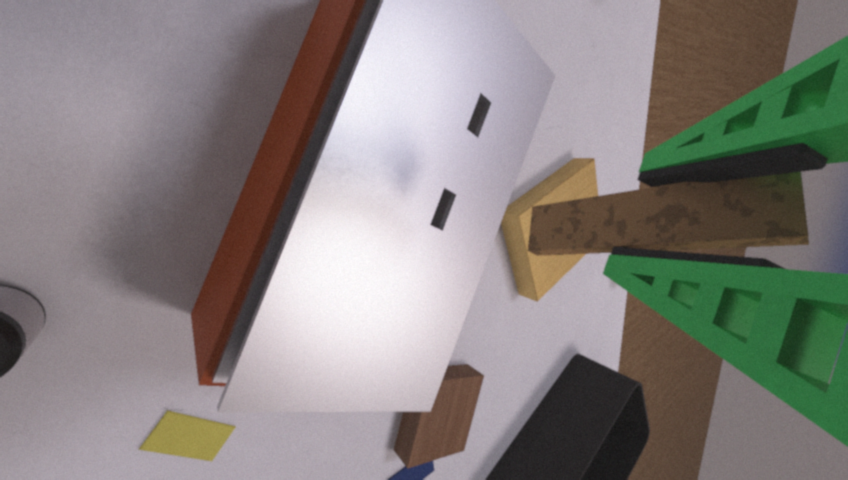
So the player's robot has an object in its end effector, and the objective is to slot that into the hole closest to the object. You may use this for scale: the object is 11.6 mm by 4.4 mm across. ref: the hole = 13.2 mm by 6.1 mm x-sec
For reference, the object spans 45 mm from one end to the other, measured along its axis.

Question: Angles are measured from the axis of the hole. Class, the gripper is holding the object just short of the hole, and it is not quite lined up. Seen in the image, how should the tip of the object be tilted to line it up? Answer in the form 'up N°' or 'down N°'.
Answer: up 15°

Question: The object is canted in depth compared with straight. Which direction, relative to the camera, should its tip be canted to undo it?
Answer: Away from the camera

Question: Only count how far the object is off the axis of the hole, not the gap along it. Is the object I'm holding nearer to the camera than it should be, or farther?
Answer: It's farther than it should be.

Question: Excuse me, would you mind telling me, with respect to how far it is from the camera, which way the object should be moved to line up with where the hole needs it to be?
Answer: Nearer the camera

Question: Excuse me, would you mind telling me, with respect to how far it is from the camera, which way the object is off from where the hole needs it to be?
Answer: Too far from the camera

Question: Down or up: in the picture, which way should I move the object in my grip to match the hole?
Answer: up

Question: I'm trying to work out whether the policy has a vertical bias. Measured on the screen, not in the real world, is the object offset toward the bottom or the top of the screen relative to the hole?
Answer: Bottom

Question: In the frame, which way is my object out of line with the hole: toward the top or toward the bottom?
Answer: bottom
